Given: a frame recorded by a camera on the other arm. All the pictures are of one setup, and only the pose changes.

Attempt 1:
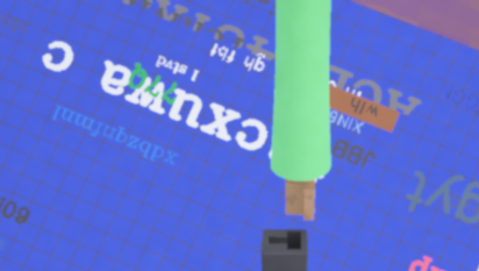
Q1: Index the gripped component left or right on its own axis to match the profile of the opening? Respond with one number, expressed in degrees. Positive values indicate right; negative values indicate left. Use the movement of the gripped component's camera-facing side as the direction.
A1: +2
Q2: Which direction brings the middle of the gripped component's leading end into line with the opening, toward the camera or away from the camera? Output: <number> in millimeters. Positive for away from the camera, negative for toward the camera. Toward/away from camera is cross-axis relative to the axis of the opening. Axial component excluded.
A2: -6.2
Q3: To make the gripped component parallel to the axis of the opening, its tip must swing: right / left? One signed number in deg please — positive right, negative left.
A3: 0
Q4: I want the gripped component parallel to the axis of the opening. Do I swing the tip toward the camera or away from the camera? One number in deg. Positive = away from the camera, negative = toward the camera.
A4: 0
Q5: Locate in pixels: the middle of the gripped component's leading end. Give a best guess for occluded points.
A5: (299, 213)
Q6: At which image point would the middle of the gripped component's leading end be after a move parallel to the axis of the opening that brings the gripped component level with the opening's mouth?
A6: (299, 225)
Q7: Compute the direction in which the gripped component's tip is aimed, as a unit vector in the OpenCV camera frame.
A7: [0.00, 0.82, 0.57]

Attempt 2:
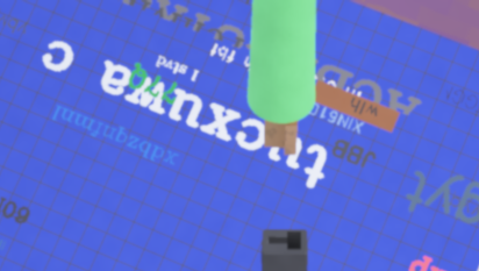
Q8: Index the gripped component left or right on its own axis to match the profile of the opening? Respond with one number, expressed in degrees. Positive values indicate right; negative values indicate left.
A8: -1
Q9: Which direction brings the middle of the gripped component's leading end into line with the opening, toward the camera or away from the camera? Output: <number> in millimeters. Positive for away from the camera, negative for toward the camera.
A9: +1.1
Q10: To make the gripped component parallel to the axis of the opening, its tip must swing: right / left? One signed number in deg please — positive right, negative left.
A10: +2
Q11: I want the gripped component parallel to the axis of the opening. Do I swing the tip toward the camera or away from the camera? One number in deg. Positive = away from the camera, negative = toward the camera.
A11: -16
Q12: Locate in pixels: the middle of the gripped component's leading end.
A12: (279, 144)
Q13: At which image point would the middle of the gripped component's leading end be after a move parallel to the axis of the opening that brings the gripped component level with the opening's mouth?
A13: (280, 243)
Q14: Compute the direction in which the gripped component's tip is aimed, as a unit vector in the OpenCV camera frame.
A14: [-0.03, 0.62, 0.78]

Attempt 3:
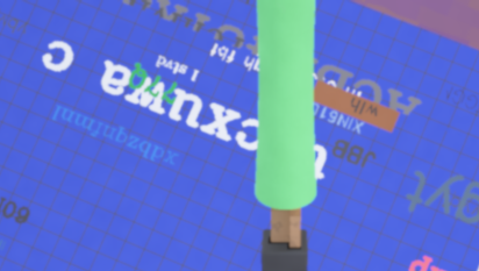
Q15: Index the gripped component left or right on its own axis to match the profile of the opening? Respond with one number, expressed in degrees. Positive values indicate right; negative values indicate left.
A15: 0
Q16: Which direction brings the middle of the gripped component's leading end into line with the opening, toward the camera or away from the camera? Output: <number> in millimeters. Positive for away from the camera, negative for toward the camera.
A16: 0.0
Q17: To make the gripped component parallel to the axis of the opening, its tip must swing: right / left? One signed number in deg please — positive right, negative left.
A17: 0
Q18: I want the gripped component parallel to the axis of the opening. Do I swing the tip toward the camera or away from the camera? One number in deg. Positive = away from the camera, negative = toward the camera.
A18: 0
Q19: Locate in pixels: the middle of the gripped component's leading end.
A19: (285, 239)
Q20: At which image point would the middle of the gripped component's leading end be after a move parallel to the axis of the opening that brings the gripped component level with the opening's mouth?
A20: (285, 240)
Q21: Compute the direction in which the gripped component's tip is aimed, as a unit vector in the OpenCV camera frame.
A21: [0.00, 0.81, 0.58]

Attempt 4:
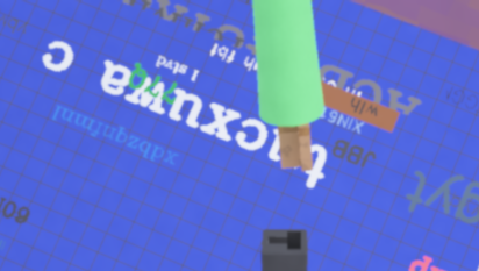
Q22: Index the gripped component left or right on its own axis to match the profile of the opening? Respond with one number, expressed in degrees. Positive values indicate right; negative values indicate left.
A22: -3
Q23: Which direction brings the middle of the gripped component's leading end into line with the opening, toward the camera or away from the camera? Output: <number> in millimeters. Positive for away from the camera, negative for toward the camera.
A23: -0.9
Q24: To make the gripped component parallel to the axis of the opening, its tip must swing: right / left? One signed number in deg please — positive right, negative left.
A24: -5
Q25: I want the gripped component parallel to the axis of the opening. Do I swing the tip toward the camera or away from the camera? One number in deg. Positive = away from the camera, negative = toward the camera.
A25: +1
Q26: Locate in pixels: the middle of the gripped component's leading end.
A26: (296, 165)
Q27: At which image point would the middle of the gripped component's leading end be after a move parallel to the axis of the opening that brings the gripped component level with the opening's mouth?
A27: (296, 238)
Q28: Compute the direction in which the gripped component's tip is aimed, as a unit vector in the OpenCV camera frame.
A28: [0.09, 0.82, 0.56]

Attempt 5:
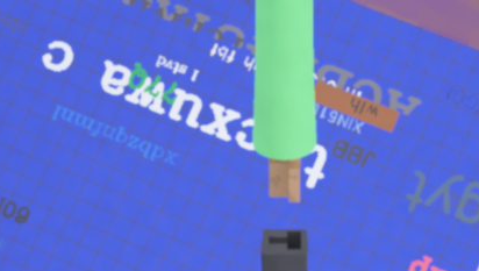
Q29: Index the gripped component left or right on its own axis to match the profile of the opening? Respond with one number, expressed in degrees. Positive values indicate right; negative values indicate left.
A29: 0
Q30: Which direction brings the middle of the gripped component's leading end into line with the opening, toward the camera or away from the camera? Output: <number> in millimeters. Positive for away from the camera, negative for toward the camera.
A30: 0.0
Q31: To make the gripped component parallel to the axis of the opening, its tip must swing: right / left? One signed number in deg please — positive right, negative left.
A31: 0
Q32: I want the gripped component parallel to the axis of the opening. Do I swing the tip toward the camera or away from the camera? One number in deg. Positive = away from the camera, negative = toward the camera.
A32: 0
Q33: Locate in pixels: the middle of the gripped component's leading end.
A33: (284, 194)
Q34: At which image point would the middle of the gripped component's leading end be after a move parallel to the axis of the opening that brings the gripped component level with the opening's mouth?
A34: (284, 240)
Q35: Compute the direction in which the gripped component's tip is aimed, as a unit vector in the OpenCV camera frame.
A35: [0.00, 0.82, 0.58]

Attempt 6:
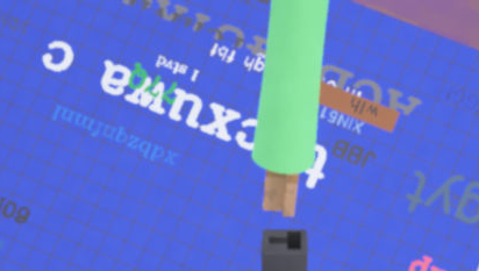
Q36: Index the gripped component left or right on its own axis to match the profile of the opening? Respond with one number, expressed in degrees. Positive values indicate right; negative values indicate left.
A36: -5
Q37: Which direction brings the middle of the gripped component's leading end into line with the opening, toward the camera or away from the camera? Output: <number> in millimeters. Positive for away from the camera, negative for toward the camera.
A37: +0.1
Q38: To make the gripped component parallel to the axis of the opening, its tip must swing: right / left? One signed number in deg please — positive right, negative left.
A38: +6
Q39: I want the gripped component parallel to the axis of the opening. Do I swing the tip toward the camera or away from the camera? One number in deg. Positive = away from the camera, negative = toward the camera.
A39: +2
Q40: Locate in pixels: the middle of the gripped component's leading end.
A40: (277, 209)
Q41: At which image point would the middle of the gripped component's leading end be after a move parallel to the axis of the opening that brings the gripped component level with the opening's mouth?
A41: (278, 240)
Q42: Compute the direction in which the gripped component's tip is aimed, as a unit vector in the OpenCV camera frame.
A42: [-0.10, 0.83, 0.54]
